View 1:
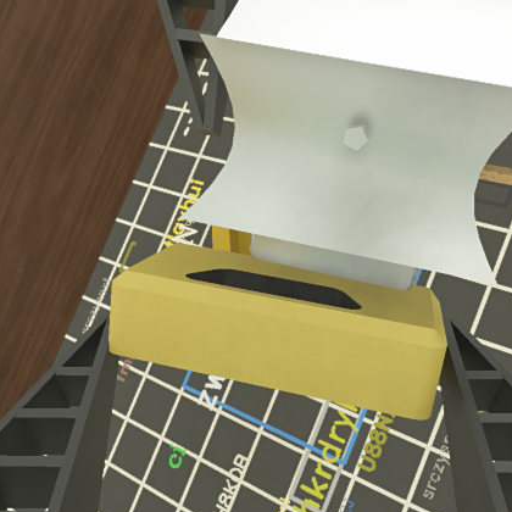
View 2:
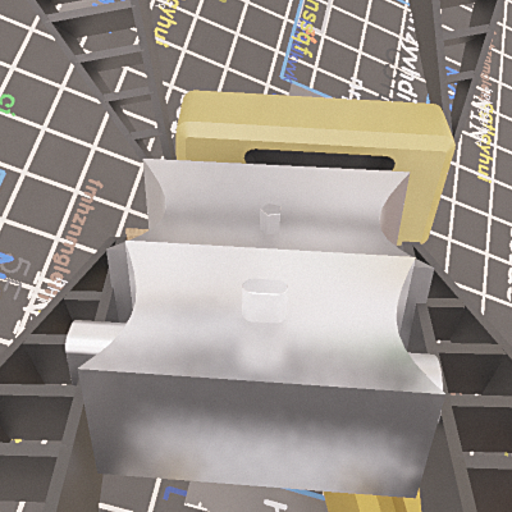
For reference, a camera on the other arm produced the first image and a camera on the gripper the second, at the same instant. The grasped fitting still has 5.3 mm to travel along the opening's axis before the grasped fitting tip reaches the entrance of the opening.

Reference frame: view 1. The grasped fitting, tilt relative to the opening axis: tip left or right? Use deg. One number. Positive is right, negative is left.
-2

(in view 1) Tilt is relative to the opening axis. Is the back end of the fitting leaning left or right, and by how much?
Right, 2°

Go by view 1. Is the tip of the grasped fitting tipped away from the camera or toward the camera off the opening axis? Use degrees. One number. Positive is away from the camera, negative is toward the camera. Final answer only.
+5

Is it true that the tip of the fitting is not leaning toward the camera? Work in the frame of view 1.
Yes

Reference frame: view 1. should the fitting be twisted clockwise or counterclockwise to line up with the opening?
clockwise

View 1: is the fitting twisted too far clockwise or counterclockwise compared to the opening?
counterclockwise

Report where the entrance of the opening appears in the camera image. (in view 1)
(275, 285)

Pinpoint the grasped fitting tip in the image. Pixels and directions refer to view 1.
(331, 267)

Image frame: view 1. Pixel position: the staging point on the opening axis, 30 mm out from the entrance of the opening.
(298, 123)

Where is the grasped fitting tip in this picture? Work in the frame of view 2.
(274, 188)

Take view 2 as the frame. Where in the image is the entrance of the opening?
(317, 174)

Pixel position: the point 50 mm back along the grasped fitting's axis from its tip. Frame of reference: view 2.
(261, 362)

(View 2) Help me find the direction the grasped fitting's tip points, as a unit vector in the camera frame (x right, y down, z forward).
[0.08, -0.56, 0.82]

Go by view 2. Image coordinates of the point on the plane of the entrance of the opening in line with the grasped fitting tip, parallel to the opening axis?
(274, 173)

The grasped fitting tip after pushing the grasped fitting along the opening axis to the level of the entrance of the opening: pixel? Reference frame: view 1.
(326, 294)

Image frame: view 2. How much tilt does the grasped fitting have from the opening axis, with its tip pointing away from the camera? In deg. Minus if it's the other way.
+5

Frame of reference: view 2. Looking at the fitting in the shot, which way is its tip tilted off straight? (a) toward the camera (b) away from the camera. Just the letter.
b
